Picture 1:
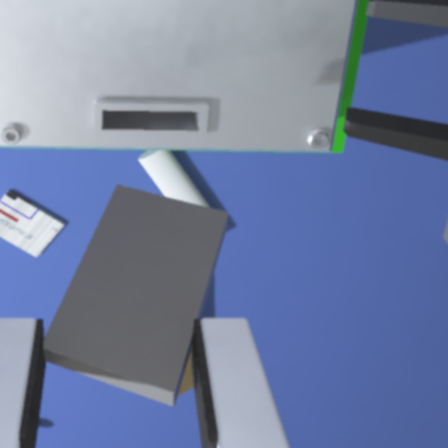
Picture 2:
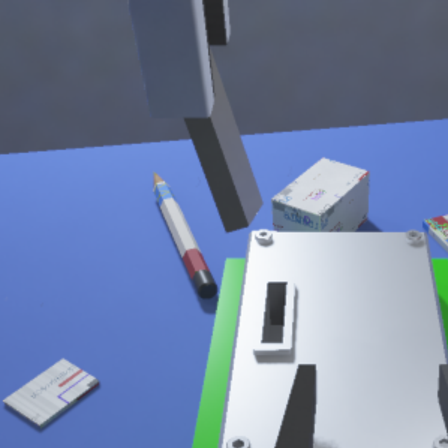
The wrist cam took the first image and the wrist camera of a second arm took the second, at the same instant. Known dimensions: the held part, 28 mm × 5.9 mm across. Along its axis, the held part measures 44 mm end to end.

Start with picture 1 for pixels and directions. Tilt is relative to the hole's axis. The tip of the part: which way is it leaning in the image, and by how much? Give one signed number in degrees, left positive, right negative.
-22°
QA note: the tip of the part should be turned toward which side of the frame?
Left
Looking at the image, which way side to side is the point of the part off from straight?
Right
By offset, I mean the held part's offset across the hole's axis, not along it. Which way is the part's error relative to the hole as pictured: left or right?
Right
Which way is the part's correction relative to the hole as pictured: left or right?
Left
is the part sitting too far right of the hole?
yes
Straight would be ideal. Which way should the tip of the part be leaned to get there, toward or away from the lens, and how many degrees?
Away from the lens, 15°
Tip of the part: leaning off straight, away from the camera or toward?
Toward
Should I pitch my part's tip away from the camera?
Yes.
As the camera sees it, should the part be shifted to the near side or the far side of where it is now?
the near side
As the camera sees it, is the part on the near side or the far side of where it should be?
the far side
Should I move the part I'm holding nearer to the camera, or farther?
I should move it nearer.
